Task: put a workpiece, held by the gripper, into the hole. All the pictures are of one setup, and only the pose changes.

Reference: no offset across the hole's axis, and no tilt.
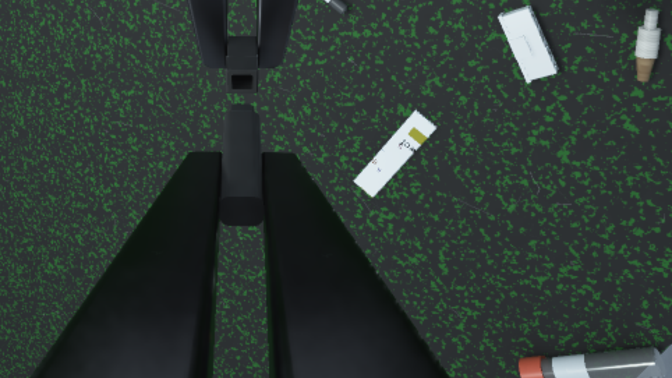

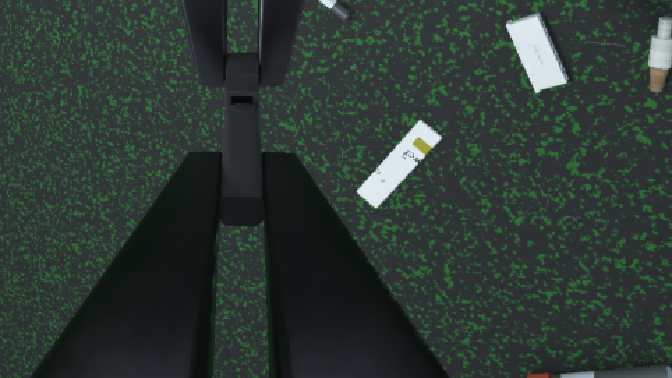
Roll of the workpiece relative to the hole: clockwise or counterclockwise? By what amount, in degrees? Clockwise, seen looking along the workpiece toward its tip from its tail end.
0°
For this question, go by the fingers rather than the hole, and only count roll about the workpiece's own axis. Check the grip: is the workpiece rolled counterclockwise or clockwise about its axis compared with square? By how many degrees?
0°
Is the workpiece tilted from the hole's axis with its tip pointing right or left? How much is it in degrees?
0°
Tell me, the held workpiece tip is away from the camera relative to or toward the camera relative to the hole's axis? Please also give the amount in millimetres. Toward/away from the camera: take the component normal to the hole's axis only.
0.0 mm
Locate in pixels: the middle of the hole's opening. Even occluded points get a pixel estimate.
(242, 103)
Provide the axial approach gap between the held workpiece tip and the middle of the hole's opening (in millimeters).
1.9 mm

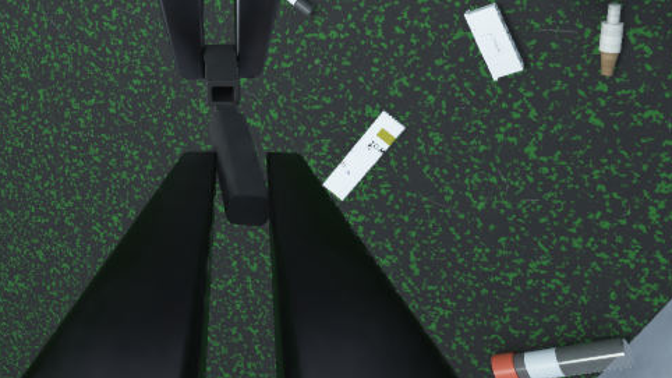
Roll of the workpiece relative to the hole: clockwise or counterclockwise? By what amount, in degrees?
clockwise, 12°
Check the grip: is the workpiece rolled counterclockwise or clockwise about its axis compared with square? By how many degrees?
clockwise, 12°
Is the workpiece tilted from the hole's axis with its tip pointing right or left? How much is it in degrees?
left, 4°
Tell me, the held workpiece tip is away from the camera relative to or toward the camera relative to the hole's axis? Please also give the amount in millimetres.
away, 2.3 mm
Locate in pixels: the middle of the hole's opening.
(223, 94)
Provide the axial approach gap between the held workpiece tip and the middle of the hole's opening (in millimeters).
3.0 mm

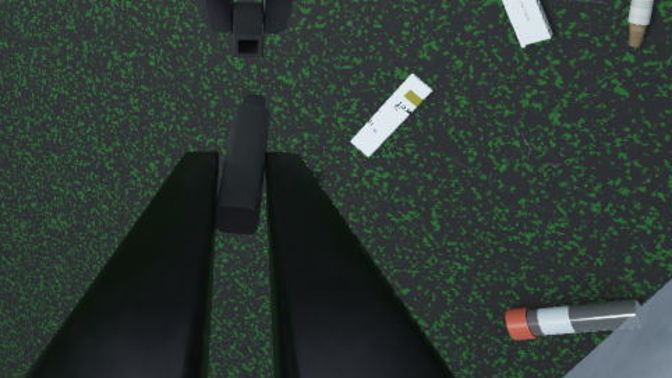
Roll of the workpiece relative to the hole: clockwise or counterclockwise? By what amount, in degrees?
counterclockwise, 1°
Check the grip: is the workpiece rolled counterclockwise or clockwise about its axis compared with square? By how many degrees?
0°
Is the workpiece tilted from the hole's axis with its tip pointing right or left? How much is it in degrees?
right, 6°
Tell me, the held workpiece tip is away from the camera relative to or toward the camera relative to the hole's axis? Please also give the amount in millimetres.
away, 1.9 mm
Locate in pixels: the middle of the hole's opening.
(248, 46)
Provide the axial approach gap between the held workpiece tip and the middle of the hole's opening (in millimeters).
24.1 mm

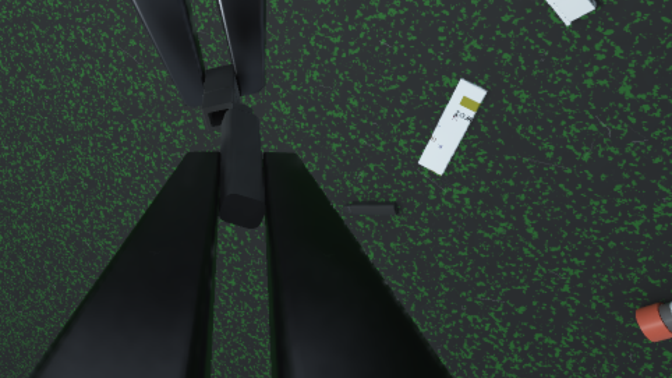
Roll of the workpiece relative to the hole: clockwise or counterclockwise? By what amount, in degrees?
clockwise, 34°
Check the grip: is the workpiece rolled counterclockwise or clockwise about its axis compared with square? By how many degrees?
clockwise, 19°
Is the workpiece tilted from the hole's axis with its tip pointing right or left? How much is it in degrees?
left, 1°
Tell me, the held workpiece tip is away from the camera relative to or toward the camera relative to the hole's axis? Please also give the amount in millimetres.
toward, 6.2 mm
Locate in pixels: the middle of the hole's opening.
(220, 117)
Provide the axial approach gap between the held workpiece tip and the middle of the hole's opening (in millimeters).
5.8 mm

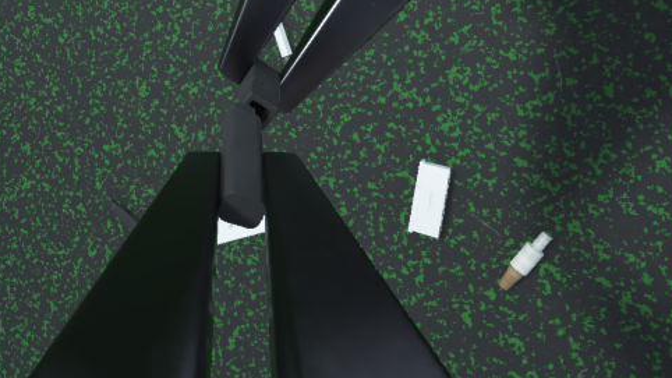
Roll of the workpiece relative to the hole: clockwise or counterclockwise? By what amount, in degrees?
counterclockwise, 15°
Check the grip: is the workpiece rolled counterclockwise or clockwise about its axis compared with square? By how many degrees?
clockwise, 19°
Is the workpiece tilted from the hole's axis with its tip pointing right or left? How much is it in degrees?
left, 3°
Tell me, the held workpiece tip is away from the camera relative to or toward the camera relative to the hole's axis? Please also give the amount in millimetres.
toward, 0.9 mm
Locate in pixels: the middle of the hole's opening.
(257, 112)
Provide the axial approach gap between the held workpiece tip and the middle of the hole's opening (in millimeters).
0.3 mm

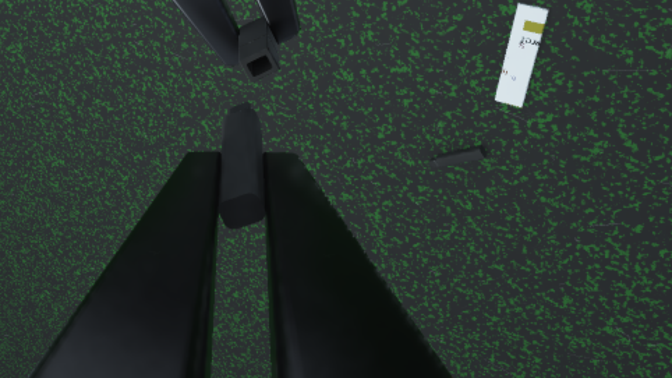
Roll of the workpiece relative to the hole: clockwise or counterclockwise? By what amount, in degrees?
clockwise, 5°
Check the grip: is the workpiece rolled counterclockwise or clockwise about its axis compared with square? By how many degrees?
counterclockwise, 23°
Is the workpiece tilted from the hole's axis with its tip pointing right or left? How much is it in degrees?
0°
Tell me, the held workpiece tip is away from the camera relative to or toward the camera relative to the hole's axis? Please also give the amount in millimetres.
away, 7.0 mm
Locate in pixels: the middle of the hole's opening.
(259, 66)
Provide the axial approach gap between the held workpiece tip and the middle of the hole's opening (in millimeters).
8.6 mm

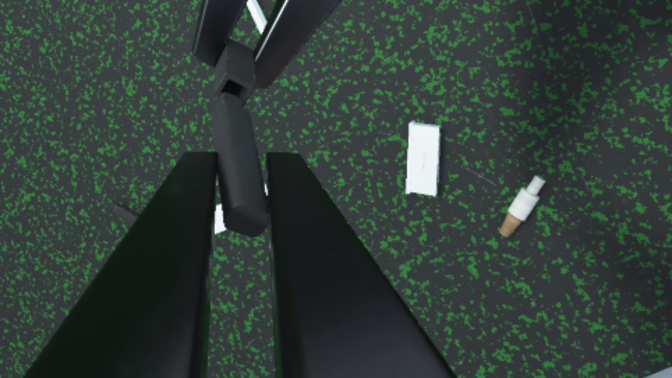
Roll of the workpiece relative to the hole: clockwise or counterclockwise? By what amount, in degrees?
0°
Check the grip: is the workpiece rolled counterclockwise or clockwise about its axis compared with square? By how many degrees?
clockwise, 28°
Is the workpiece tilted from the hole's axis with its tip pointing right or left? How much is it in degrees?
left, 6°
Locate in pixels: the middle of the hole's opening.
(234, 90)
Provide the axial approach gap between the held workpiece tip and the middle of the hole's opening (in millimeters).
3.8 mm
